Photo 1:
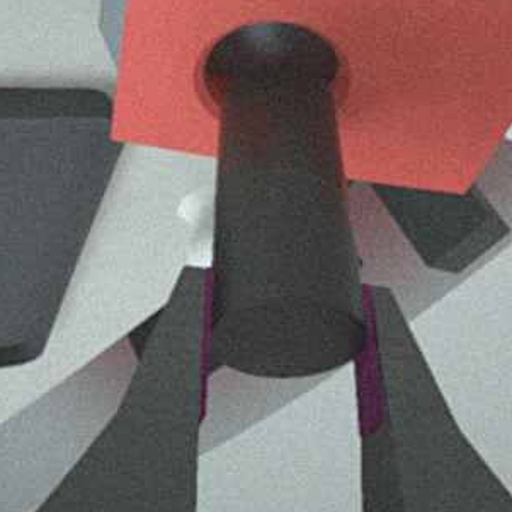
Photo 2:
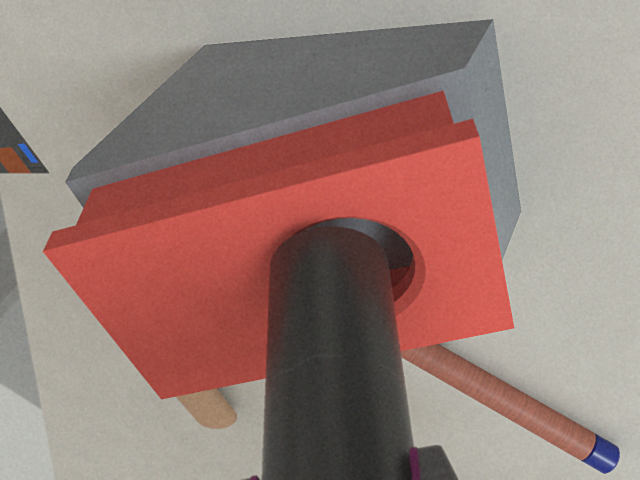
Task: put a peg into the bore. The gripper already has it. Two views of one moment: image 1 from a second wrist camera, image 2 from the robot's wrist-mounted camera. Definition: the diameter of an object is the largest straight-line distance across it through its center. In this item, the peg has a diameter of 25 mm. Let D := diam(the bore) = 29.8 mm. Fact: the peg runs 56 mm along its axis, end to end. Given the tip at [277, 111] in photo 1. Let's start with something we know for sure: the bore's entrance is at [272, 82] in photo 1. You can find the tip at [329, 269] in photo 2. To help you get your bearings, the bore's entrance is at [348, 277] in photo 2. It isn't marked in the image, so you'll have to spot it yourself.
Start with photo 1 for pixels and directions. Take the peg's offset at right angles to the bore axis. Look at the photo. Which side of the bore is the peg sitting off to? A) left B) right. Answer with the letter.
B
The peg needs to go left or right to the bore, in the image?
Left
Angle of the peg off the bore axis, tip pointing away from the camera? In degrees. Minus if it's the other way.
5
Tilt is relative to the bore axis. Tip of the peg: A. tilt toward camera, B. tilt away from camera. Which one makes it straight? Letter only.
A
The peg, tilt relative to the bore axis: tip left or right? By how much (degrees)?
1 deg left
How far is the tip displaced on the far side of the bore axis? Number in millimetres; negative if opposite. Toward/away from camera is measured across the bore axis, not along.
6.2
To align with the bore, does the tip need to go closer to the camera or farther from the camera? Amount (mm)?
6.2 mm closer
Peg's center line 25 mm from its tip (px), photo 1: [281, 197]
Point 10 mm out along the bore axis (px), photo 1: [272, 116]
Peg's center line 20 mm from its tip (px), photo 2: [333, 347]
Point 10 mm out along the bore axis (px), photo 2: [349, 310]
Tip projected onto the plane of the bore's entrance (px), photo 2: [328, 261]
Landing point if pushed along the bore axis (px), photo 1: [277, 103]
